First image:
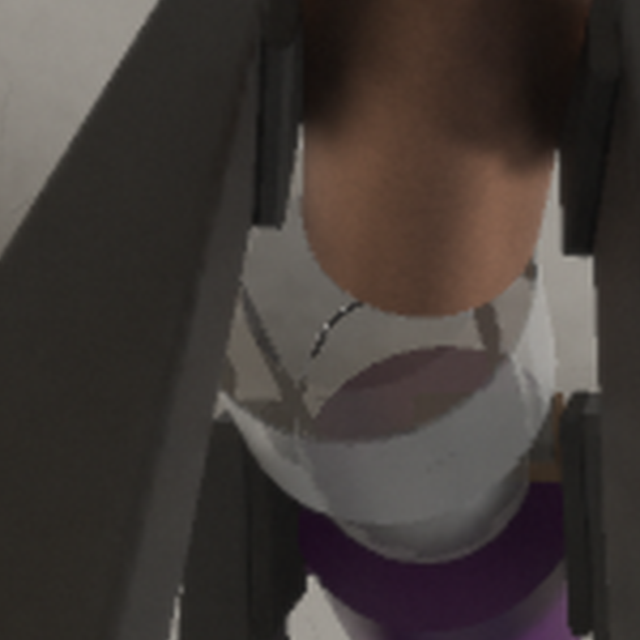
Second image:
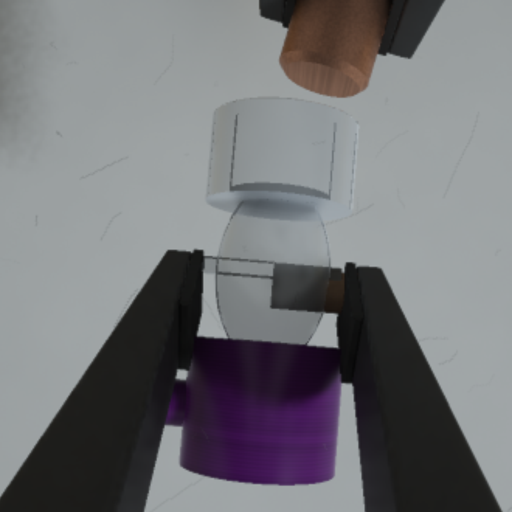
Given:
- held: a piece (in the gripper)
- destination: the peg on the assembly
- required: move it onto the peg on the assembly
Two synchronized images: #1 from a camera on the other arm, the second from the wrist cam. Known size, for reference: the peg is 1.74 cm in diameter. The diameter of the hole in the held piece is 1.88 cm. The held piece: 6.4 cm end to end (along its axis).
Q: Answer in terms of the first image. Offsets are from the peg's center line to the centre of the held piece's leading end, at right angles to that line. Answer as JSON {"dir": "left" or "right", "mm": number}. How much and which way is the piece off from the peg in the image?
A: {"dir": "left", "mm": 4}
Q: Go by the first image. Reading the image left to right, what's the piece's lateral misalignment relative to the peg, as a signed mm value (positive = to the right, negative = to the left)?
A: -4 mm
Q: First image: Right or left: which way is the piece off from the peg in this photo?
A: It's off to the left.
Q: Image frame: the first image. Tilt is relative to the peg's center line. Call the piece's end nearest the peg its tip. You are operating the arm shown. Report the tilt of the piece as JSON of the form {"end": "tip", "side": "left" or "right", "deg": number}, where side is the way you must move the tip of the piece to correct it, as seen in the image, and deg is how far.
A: {"end": "tip", "side": "right", "deg": 11.7}
